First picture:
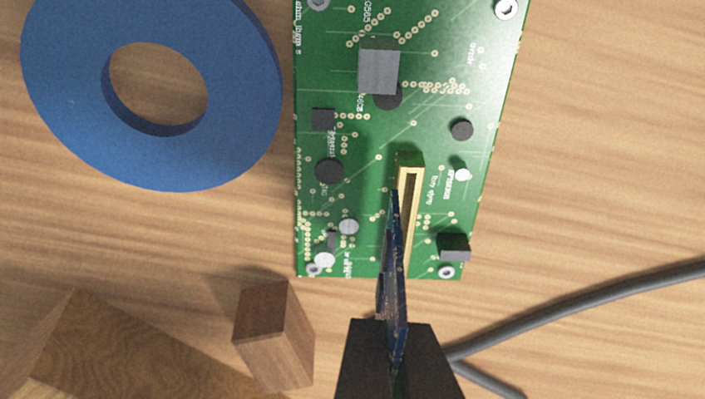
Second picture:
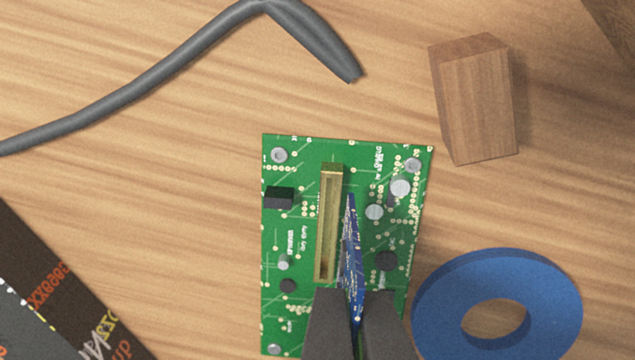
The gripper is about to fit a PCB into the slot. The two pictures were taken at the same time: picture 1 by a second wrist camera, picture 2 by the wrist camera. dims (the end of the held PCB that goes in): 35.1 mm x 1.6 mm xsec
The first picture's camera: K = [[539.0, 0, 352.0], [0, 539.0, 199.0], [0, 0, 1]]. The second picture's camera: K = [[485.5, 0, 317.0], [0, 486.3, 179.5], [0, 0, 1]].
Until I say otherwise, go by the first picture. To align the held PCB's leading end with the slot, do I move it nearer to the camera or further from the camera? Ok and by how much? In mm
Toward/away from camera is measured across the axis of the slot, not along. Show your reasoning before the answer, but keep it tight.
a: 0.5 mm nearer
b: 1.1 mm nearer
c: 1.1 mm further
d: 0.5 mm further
The first picture: leading end at (385, 244), slot at (403, 229)
The second picture: leading end at (343, 245), slot at (327, 231)
Let g be the gap along the axis, d the offset away from the first picture's camera, and s the offset to the right in the first picture
s ≈ -5.0 mm
In the first picture it looks 3.2 mm out along the axis: 0.66 g + 0.75 d + 0.02 s = 3.2
In the second picture it looks 3.6 mm out along the axis: 0.54 g - 0.83 d + 0.15 s = 3.6
Solving: g = 6.3 mm, d = -1.1 mm
=> c
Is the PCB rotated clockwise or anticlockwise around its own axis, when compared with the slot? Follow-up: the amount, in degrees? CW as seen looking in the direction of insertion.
2 deg clockwise
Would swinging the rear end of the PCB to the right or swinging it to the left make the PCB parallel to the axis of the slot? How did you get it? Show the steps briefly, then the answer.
Leading end at (385, 244)
30 mm back along its center line: (389, 340)
If it were straight, that would be at (395, 341)
The difference has a component of 6.3 px to the left
At about 4.78 px/mm, that's 6.3 / 4.78 = 1.3 mm
Its rear end leans asin(1.3 / 30) = 2° that way, so its leading end points to the right
=> right
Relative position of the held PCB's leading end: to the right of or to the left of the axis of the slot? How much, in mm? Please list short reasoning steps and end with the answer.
Leading end at (385, 244), slot at (403, 229)
Gap along the axis ≈ 6.3 mm
Pushed straight in, it lands at (384, 228)
Its miss has a component of 19.1 px to the left
Scale that way ≈ 3.81 px/mm
Offset = 19.1 / 3.81 = 5.0 mm
=> 5.0 mm left
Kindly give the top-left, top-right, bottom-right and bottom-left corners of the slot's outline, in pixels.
(406, 172), (417, 172), (401, 277), (391, 277)
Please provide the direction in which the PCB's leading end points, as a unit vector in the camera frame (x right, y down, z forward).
[0.02, -0.61, 0.79]
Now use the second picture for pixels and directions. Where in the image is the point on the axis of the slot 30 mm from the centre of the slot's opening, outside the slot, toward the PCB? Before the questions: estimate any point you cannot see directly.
(322, 297)
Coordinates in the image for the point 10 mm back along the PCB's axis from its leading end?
(345, 266)
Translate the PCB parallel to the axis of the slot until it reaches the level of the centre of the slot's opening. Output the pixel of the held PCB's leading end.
(343, 233)
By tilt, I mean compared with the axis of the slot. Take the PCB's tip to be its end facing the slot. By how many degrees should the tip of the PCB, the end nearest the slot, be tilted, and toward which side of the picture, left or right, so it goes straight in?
3° to the right
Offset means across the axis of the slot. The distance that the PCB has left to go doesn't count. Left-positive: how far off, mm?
-5.1 mm
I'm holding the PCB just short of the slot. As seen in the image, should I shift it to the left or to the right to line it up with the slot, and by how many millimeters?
To the left, 5.1 mm
